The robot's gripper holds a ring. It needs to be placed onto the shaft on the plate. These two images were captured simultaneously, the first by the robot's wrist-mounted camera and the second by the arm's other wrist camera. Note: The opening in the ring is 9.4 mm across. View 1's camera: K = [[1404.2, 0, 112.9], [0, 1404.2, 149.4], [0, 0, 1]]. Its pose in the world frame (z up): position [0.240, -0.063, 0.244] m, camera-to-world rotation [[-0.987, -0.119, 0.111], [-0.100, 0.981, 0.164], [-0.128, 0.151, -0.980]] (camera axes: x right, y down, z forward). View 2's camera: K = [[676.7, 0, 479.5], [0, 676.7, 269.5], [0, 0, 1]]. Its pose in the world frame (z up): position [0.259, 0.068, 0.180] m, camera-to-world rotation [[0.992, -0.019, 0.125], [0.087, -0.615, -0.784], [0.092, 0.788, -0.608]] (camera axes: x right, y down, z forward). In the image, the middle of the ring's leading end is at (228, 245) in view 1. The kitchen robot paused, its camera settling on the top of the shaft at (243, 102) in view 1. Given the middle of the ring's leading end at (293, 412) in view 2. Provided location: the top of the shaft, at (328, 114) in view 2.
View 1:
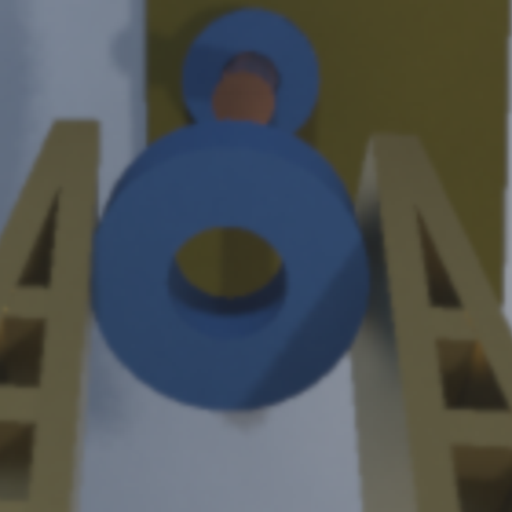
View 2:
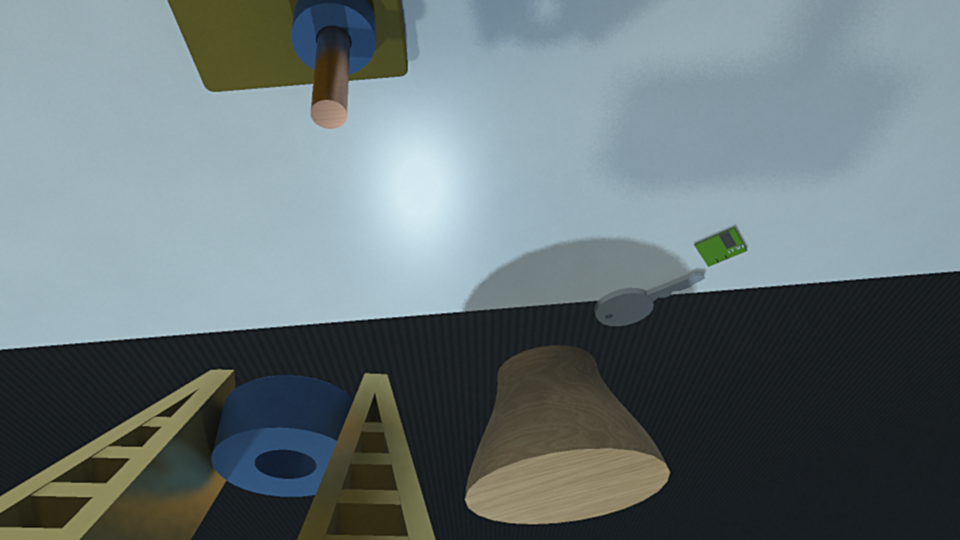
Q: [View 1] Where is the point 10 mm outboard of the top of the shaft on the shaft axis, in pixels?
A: (240, 111)
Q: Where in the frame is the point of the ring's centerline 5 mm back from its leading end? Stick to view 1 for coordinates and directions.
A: (228, 264)
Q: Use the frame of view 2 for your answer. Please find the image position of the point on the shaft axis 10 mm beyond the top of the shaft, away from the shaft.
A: (326, 143)
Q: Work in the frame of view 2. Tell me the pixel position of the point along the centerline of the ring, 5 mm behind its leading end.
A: (289, 440)
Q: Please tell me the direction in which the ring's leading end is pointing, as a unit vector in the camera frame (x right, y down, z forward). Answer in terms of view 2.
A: [-0.05, -0.72, 0.69]
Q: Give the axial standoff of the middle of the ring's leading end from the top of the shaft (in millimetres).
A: 78.9
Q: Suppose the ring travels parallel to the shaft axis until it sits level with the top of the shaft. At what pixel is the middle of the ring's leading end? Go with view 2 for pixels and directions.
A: (318, 106)
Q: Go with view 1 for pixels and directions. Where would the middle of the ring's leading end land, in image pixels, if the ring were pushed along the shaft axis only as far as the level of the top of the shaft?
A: (255, 122)
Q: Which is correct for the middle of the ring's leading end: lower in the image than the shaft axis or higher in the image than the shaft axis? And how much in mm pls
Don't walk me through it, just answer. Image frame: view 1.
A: 2.7 mm lower
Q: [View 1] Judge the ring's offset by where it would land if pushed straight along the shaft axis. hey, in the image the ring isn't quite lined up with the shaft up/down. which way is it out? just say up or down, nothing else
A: down
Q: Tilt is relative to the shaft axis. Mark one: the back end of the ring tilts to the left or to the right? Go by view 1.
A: right
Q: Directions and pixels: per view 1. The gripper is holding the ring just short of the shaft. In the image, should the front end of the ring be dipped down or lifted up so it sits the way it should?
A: down
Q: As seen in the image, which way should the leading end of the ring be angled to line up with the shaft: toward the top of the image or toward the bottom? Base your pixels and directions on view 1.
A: bottom
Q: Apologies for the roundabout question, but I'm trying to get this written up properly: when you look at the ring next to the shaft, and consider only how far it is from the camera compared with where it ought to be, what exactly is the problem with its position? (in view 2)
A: It's too close to the camera
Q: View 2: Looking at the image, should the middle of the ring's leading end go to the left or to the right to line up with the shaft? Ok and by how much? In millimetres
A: 2.4 mm right
